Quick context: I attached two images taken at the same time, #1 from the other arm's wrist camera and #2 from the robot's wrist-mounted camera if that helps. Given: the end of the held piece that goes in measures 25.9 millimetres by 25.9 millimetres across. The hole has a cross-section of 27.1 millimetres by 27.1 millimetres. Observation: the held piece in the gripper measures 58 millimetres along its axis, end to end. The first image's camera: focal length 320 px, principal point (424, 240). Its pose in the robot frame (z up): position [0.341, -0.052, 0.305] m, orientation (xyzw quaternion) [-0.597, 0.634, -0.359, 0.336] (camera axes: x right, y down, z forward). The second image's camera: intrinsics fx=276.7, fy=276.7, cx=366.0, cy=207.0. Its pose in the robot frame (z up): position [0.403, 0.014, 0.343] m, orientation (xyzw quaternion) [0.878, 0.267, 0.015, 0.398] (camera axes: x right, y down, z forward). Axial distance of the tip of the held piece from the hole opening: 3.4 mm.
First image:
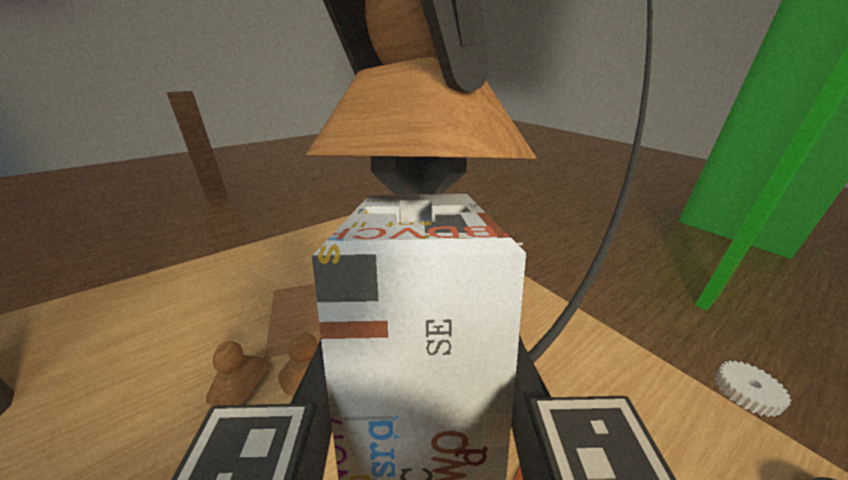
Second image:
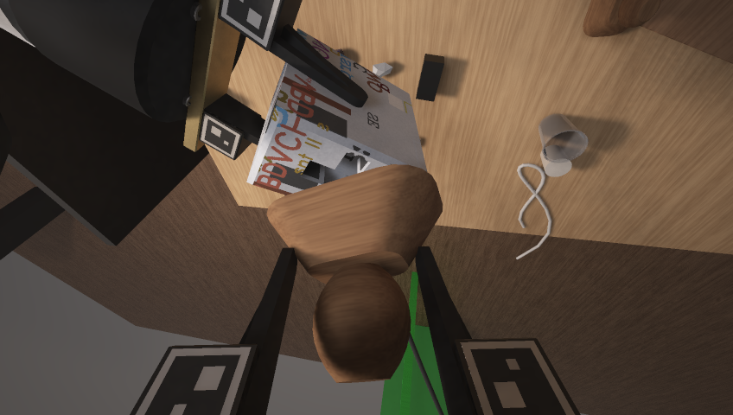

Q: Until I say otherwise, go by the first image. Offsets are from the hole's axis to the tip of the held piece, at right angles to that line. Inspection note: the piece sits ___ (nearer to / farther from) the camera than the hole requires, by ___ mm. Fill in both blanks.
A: Farther from, 6.3 mm

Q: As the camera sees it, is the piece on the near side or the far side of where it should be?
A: the far side

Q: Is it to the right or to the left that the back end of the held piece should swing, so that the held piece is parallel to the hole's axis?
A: left

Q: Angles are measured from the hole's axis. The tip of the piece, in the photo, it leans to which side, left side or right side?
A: left

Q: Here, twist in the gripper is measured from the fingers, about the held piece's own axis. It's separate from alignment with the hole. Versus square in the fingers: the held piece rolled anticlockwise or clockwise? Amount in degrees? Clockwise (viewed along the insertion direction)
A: anticlockwise, 23.1 degrees

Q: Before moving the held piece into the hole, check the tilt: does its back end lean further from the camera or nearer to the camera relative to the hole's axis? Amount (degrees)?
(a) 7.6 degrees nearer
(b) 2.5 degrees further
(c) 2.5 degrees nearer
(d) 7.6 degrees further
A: b

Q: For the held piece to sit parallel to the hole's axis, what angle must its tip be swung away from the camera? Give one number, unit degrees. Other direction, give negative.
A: 2.5
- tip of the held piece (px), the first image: (416, 192)
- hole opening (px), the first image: (415, 209)
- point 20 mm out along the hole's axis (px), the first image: (414, 126)
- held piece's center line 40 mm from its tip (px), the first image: (417, 25)
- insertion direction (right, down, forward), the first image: [0.01, 0.96, 0.29]
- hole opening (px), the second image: (340, 181)
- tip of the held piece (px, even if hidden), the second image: (355, 194)
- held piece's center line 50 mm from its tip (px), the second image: (361, 344)
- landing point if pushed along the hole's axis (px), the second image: (355, 187)
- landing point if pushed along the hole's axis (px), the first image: (416, 204)
